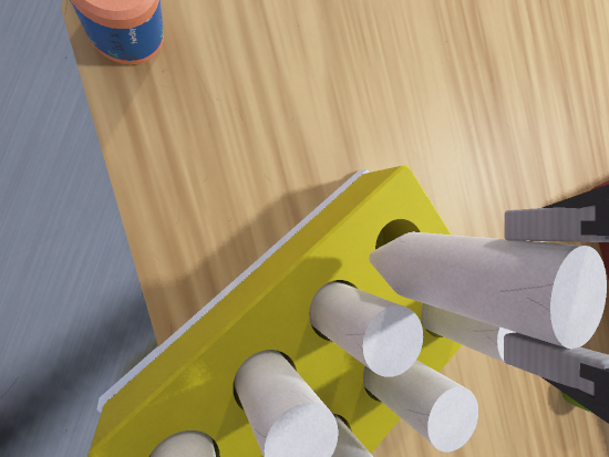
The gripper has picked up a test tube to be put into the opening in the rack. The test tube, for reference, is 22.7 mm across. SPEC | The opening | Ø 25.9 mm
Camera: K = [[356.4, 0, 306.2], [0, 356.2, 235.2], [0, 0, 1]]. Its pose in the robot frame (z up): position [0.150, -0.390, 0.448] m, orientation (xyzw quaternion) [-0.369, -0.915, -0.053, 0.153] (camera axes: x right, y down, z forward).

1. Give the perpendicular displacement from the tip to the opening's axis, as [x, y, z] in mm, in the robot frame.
[-16.6, 12.2, -1.0]
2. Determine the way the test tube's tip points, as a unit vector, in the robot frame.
[0.05, -0.17, -0.98]
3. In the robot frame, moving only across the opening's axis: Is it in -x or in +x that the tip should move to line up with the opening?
-x
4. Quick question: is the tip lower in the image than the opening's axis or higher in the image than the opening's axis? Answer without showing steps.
Lower
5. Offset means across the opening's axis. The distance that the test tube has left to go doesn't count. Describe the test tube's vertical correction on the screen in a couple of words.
Move it up
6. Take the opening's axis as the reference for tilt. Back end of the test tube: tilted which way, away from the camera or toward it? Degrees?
Away from the camera, 6°
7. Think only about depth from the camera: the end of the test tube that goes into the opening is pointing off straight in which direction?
Toward the camera
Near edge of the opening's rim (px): (375, 243)
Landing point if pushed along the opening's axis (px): (359, 254)
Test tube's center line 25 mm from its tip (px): (422, 266)
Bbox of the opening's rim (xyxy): [375, 218, 423, 276]
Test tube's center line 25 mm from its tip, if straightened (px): (416, 265)
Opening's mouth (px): (400, 247)
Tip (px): (374, 257)
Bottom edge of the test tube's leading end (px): (373, 264)
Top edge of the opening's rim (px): (404, 219)
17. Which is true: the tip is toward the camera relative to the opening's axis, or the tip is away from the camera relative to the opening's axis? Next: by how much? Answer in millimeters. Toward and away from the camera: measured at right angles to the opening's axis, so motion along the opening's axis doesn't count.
20 mm toward
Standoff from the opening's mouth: 11 mm
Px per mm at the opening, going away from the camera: 1.9
